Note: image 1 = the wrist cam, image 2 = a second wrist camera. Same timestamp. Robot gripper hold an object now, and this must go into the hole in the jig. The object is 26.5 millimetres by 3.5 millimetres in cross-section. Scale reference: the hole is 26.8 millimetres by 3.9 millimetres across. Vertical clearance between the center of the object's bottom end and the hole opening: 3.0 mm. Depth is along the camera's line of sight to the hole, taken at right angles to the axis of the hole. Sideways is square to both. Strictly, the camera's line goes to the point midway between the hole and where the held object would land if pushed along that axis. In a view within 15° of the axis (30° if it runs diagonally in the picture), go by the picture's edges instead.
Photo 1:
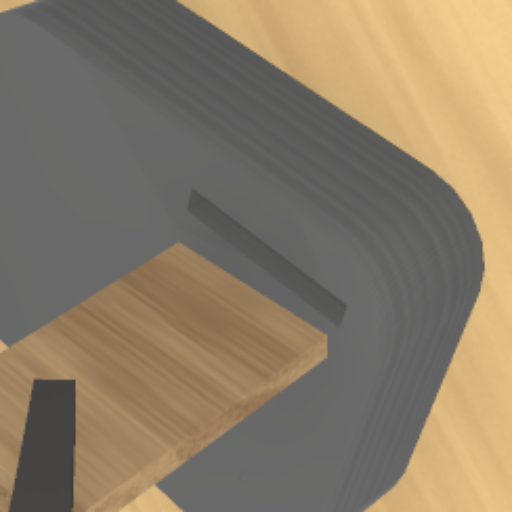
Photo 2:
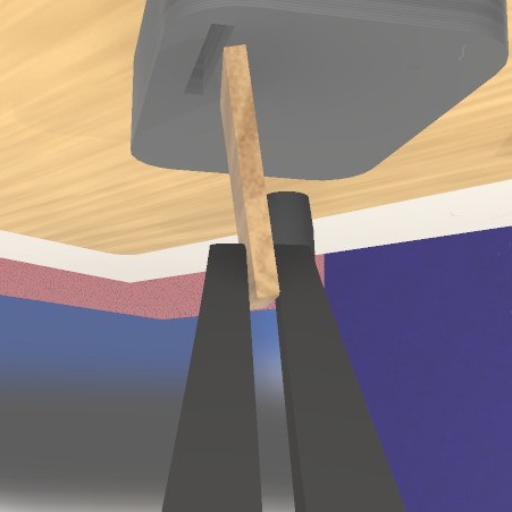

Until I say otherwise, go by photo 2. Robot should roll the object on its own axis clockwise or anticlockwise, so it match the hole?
clockwise
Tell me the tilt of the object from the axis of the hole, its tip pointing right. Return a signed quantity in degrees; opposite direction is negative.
-8
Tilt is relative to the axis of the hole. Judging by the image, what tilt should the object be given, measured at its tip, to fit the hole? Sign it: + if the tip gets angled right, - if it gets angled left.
8°
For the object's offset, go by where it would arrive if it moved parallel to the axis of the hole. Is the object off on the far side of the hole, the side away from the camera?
No
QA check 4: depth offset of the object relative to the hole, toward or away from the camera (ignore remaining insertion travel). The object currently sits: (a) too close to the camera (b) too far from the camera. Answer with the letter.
a
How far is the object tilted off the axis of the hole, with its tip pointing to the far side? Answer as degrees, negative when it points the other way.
-4
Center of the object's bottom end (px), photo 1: (250, 296)
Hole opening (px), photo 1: (263, 255)
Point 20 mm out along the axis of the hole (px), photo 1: (153, 318)
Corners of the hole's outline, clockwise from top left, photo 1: (192, 187), (347, 305), (339, 328), (186, 210)
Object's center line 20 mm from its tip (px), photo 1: (132, 375)
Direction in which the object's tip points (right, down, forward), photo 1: [0.75, -0.40, 0.52]
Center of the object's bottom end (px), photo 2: (231, 76)
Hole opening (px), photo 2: (206, 62)
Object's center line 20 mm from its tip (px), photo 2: (246, 186)
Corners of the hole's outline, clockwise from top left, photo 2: (211, 23), (234, 26), (202, 94), (183, 93)
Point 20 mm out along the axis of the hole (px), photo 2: (204, 170)
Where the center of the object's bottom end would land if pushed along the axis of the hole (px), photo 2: (231, 60)
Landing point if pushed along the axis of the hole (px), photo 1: (266, 287)
